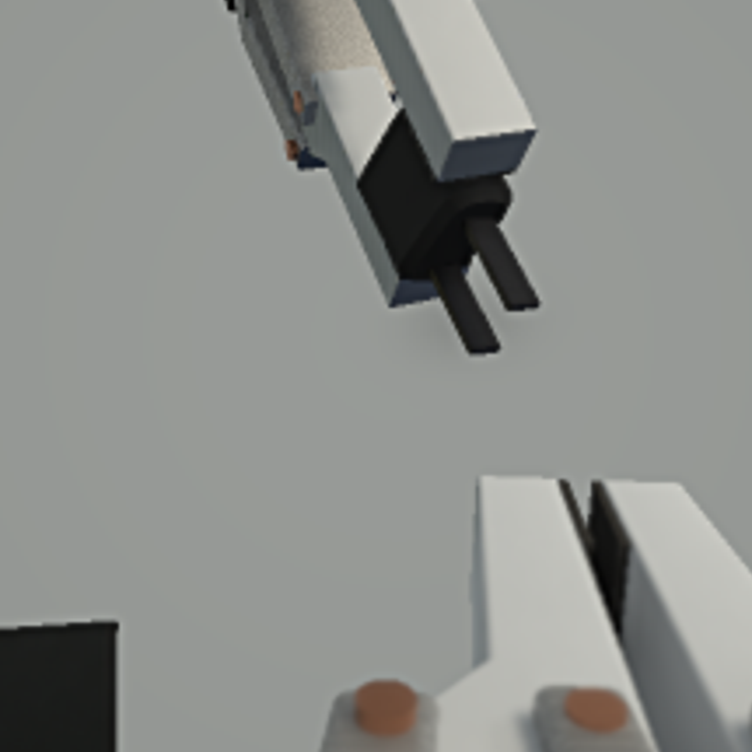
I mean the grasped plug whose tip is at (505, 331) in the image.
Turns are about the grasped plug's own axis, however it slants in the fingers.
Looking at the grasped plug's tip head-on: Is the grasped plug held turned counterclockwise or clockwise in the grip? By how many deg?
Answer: Clockwise, 15°
